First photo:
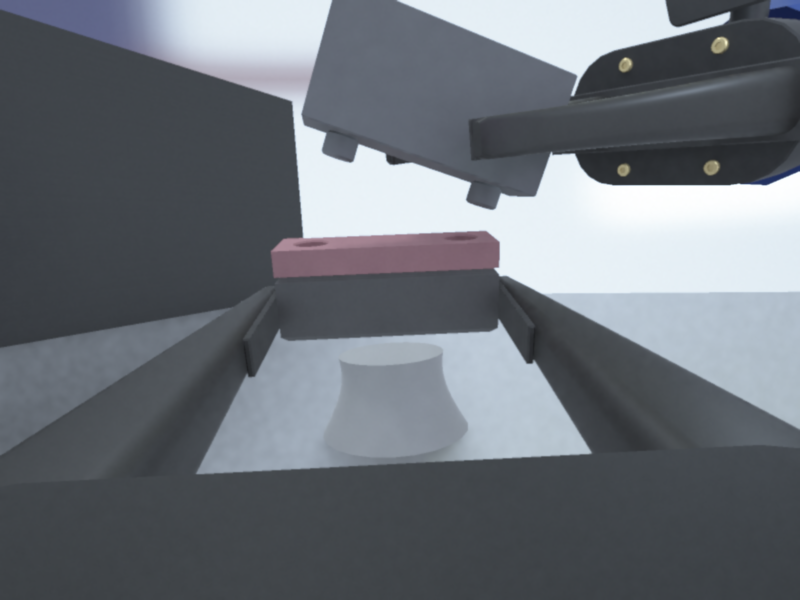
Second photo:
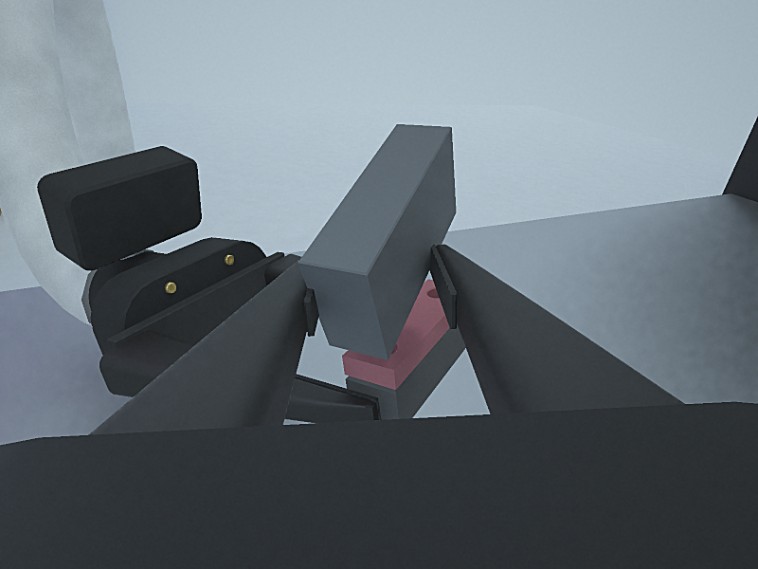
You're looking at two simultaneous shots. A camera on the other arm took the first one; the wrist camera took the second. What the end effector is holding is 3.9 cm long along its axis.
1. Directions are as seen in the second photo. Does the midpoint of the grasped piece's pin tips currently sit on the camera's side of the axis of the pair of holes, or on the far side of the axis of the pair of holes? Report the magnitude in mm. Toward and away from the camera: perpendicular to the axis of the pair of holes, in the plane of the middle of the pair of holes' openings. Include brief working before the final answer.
The second photo: leading end at [402, 286], pair of holes at [413, 317]
The first photo: leading end at [410, 182], pair of holes at [385, 240]
Let g be the gap along the axis, d the offset away from the second photo's camera, and s the offset to the right in the second photo
s ≈ -3.1 mm
In the second photo it looks 10.1 mm out along the axis: 0.88 g + 0.48 d + 0.01 s = 10.1
In the first photo it looks 7.5 mm across the axis (right is positive): -0.86 d - 0.5 s = 7.5
Solving: g = 15.3 mm, d = -6.9 mm
Answer: camera's side, 6.9 mm

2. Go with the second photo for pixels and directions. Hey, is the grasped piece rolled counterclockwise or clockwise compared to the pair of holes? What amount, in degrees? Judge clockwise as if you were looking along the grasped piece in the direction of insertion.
counterclockwise, 6°

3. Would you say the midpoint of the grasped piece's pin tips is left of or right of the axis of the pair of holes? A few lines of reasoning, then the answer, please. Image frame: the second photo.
Leading end at [402, 286], pair of holes at [413, 317]
Gap along the axis ≈ 15.3 mm
Pushed straight in, it lands at [405, 327]
Its miss has a component of 9.2 px left
Scale that way ≈ 2.94 px/mm
Offset = 9.2 / 2.94 = 3.1 mm
Answer: left

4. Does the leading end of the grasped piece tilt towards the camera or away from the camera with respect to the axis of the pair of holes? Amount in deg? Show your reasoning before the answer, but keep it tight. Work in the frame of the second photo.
If it were straight, the grasped piece would be seen about 65° from end-on
It's seen about 44° from end-on
Its tail end leans 65 - 44 = 21° towards the camera, so its leading end points away from the camera
Answer: away, 21°

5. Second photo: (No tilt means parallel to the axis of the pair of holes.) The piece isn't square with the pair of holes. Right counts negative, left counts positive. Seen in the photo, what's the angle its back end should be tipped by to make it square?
-4°

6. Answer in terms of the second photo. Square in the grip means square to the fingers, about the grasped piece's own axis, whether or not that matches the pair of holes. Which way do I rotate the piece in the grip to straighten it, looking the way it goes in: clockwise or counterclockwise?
counterclockwise
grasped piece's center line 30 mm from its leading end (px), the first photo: [445, 71]
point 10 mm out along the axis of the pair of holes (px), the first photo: [384, 204]
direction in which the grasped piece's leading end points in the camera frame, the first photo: [-0.30, 0.94, 0.15]
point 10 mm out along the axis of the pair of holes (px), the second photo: [412, 291]
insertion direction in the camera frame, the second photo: [0.09, 0.90, 0.42]
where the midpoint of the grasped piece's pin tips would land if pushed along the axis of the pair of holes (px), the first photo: [412, 238]
